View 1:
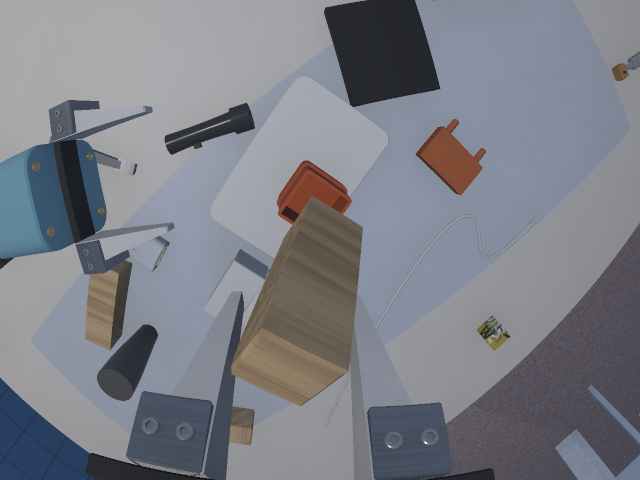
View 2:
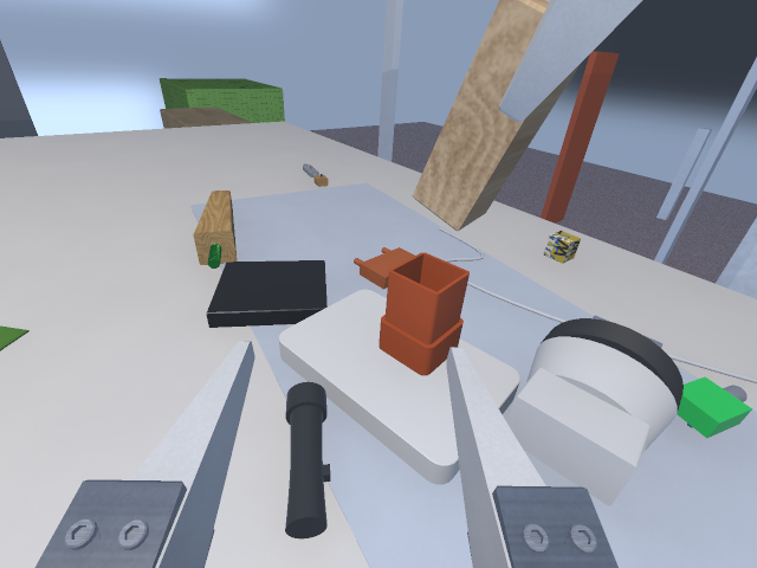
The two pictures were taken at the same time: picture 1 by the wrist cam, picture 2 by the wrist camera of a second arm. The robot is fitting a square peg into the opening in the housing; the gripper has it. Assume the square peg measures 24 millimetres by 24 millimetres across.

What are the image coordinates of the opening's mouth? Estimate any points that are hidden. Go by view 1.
(314, 207)
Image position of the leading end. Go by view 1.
(322, 231)
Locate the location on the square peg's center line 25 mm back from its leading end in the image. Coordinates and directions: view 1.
(312, 267)
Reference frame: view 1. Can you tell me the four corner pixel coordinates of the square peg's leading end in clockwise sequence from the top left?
(313, 197), (359, 226), (330, 260), (288, 235)
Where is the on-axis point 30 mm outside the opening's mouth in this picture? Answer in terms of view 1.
(318, 221)
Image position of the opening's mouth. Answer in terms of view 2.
(429, 271)
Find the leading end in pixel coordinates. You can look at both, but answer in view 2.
(448, 206)
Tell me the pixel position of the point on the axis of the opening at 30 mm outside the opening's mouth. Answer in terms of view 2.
(439, 209)
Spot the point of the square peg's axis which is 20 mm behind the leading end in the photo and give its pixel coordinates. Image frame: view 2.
(471, 165)
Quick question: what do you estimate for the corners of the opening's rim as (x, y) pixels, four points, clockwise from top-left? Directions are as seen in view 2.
(392, 270), (423, 253), (466, 272), (436, 292)
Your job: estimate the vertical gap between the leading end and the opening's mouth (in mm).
30.8 mm
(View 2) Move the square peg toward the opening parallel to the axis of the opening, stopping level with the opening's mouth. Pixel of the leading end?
(438, 270)
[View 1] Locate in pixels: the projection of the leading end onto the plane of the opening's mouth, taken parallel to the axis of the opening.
(318, 214)
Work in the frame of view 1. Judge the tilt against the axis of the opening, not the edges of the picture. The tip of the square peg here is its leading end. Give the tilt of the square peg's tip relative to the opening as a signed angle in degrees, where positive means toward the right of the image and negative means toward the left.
+12°
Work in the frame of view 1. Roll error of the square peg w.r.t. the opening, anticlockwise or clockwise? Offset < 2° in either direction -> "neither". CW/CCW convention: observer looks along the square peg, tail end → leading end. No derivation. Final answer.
anticlockwise
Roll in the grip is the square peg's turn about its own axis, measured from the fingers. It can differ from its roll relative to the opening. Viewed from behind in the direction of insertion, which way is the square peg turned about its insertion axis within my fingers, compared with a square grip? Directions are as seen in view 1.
Clockwise
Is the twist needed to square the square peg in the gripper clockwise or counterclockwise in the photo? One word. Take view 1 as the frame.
counterclockwise
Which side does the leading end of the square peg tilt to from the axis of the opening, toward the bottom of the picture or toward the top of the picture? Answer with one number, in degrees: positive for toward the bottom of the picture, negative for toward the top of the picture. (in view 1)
-16
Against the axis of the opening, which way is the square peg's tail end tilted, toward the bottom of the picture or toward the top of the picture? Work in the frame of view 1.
down
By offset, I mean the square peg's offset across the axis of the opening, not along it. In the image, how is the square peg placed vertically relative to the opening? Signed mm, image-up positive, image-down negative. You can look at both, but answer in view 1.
-4.0 mm
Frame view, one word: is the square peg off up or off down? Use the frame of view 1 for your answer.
down
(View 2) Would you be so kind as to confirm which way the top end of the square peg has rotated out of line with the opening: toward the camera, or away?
Toward
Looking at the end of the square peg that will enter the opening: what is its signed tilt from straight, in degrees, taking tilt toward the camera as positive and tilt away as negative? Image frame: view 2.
-11°
